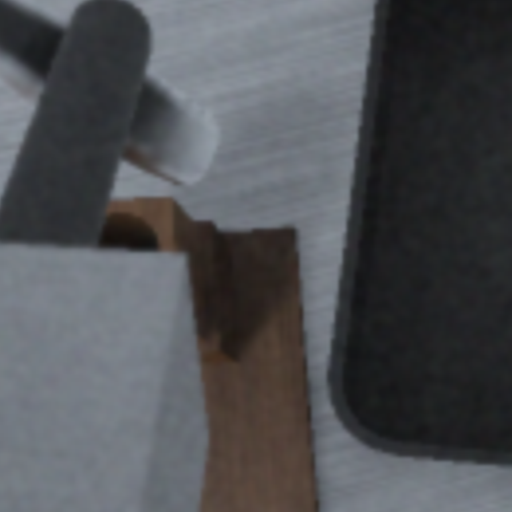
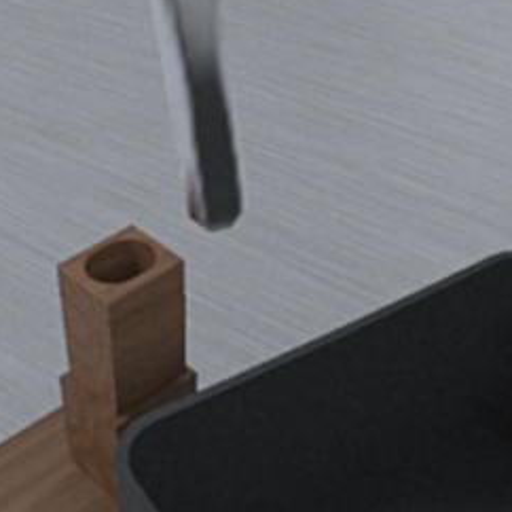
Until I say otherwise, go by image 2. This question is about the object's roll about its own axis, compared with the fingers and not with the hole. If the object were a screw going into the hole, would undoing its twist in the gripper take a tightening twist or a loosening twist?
It would take a loosening twist of 21 degrees.
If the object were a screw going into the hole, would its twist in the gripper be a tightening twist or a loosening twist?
It would be a tightening twist of 21 degrees.
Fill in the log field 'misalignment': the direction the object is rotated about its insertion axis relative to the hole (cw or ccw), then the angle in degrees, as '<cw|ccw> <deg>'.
cw 26
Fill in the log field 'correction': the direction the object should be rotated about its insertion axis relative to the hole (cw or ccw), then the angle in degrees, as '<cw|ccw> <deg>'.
ccw 26
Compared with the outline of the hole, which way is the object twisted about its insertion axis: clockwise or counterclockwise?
It's twisted clockwise.
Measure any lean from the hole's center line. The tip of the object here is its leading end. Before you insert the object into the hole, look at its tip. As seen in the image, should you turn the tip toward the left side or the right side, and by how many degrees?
The left side, 7 degrees
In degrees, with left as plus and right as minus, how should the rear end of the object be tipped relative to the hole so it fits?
-7°
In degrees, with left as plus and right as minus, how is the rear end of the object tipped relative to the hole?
+7°
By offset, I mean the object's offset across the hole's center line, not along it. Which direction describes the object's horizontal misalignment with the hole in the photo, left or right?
Right
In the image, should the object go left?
Yes
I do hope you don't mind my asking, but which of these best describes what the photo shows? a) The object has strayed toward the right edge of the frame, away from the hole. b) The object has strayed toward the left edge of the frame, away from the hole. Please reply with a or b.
a
